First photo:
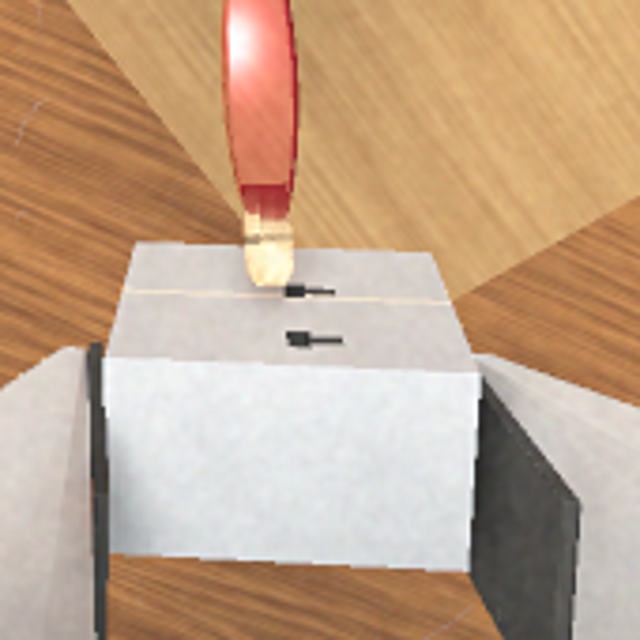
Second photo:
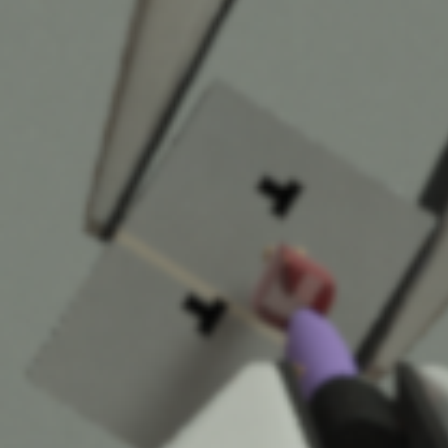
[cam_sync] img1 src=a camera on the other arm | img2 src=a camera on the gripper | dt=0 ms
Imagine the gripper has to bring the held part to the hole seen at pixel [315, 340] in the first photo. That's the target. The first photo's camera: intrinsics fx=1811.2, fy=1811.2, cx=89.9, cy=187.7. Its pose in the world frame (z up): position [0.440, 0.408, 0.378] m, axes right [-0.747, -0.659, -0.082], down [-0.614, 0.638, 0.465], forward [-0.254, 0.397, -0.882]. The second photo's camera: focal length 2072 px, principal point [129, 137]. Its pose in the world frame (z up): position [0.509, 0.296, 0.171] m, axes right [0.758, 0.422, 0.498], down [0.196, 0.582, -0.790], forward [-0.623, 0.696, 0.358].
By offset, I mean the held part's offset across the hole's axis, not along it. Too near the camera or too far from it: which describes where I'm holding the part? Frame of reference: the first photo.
Too far from it.

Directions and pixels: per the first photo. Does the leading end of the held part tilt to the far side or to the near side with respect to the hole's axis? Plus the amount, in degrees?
Near side, 12°

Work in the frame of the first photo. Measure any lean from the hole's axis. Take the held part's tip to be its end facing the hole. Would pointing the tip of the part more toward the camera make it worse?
Yes

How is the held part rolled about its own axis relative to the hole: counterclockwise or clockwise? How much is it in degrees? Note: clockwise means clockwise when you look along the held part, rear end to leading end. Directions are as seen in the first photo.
Can't tell exactly from this view: probably between 2° clockwise and 27° counterclockwise. A closer look or another angle would help.

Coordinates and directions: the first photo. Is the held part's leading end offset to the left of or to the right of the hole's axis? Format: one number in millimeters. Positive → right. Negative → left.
-4

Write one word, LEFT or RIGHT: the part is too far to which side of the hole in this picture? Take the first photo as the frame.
LEFT
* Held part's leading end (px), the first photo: [270, 284]
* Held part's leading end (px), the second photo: [279, 255]
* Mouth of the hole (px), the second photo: [276, 192]
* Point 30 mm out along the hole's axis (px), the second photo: [314, 177]
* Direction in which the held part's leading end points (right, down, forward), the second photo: [0.00, -0.16, 0.99]
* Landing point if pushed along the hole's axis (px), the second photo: [276, 256]
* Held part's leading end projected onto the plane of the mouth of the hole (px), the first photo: [269, 318]

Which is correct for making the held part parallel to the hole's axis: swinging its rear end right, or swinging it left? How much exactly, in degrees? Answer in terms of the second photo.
Right, 2°
